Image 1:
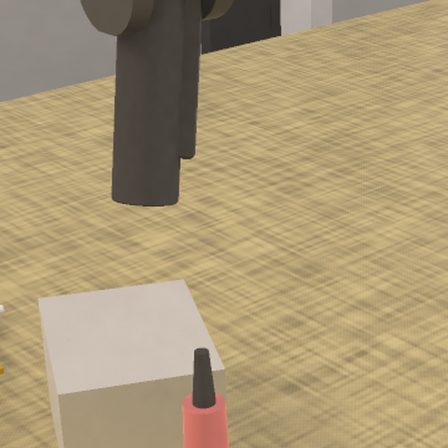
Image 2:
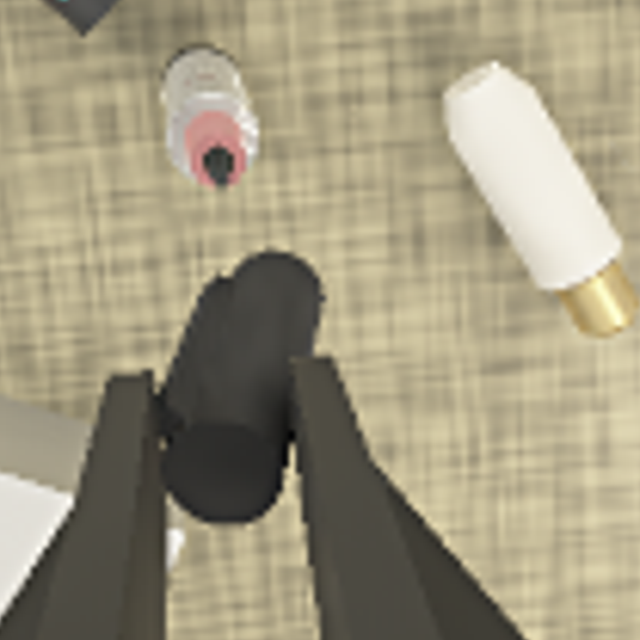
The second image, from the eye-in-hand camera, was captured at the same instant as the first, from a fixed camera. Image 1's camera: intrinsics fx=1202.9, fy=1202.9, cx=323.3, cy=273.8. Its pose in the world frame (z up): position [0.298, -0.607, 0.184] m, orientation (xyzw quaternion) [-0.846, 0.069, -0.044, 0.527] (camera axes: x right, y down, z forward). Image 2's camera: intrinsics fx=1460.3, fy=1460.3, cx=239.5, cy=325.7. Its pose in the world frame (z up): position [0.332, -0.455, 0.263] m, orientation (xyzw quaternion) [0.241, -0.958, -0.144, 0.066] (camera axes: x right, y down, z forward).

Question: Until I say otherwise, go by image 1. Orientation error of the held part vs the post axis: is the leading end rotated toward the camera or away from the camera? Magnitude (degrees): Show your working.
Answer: If it were straight, the held part would be seen about 68° from end-on
It's seen about 81° from end-on
Its back end leans 81 - 68 = 13° away from the camera, so its leading end points toward the camera
Answer: 13 deg toward
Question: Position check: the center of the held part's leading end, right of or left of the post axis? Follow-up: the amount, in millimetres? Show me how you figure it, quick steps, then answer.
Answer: Leading end at (145, 201), post at (201, 351)
Gap along the axis ≈ 26.9 mm
Pushed straight on, it lands at (154, 342)
Its miss has a component of 46.1 px left
Scale that way ≈ 5.77 px/mm
Offset = 46.1 / 5.77 = 8.0 mm
Answer: 8.0 mm left
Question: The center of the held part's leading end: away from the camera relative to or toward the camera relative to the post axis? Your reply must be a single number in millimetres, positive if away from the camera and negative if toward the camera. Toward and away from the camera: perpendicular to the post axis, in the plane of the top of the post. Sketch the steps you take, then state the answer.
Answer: Image 1: leading end at (145, 201), post at (201, 351)
Image 2: leading end at (275, 294), post at (221, 177)
Let g be the gap along the axis, d the offset away from image 1's camera, and s the offset to the right in image 1
s ≈ -8.0 mm
In image 1 it looks 25.3 mm out along the axis: 0.87 g + 0.49 d + 0.01 s = 25.3
In image 2 it looks 3.2 mm across the axis (right is positive): -0.67 d - 0.74 s = 3.2
Solving: g = 26.9 mm, d = 4.1 mm
Answer: 4.1
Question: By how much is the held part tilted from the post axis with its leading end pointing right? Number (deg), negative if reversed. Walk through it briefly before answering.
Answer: Leading end at (145, 201)
30 mm back along its center line: (152, 16)
If it were straight, that would be at (132, 22)
The difference has a component of 19.7 px right
At about 6.4 px/mm, that's 19.7 / 6.4 = 3.1 mm
Its back end leans asin(3.1 / 30) = 6° that way, so its leading end points left
Answer: -6
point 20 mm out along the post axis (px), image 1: (196, 246)
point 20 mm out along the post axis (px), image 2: (229, 214)
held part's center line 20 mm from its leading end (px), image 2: (250, 378)
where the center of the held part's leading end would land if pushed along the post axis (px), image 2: (258, 235)
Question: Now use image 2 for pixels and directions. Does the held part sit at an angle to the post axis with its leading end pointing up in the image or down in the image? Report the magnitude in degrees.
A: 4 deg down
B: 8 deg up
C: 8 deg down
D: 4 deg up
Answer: B
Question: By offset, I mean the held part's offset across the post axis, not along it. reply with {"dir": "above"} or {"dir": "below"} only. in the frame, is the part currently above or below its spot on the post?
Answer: {"dir": "below"}
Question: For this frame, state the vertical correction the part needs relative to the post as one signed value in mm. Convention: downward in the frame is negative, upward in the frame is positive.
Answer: +7.6 mm
